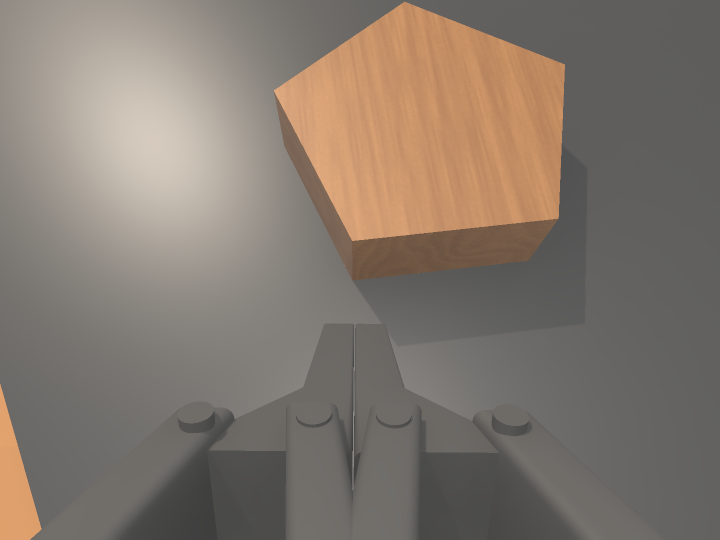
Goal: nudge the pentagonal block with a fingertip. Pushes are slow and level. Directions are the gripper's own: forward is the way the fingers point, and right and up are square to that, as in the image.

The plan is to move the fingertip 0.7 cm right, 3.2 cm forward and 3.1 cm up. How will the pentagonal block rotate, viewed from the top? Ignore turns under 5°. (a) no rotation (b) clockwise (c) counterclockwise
b

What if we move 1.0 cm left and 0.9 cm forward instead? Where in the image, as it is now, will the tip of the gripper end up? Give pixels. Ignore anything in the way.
(304, 339)
